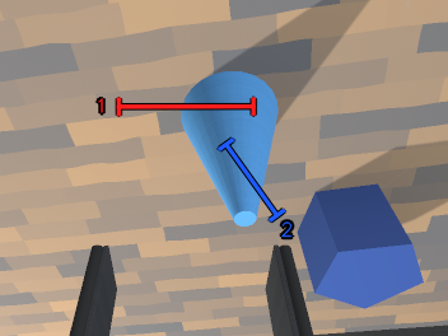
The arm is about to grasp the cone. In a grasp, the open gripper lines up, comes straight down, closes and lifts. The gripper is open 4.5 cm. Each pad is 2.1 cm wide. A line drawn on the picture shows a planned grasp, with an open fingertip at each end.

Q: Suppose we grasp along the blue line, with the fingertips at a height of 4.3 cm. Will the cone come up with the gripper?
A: Yes
